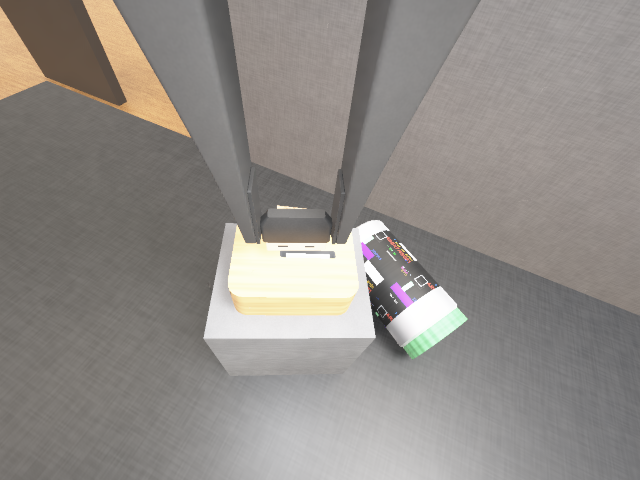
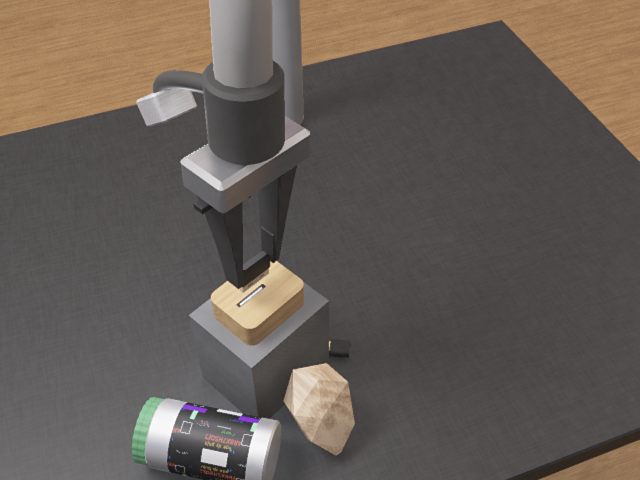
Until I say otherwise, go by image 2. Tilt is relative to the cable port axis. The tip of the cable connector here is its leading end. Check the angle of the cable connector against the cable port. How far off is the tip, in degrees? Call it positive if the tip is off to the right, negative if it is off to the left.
-2.3°
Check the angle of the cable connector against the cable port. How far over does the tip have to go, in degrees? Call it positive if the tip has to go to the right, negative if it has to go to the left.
+2.3°
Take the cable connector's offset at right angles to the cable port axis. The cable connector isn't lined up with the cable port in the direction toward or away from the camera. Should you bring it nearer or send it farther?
Nearer
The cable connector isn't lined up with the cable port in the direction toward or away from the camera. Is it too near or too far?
Too far
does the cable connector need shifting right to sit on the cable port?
no
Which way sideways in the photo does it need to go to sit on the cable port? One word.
left
